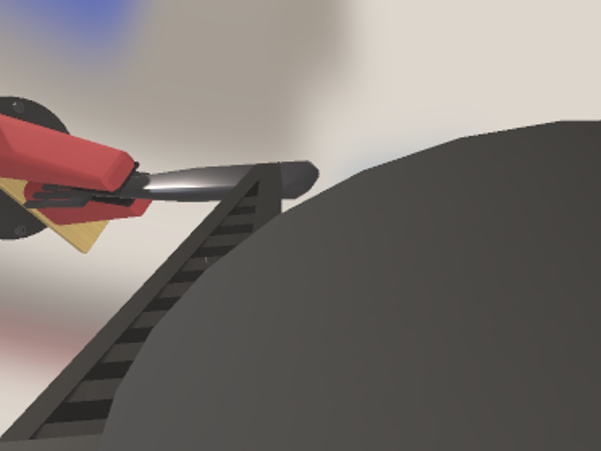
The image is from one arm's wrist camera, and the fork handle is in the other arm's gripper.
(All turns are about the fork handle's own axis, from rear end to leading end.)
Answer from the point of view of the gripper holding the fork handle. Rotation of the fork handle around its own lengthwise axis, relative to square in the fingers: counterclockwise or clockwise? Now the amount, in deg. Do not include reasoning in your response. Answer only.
Counterclockwise, 12 degrees
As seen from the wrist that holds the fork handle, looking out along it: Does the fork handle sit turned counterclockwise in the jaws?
Yes
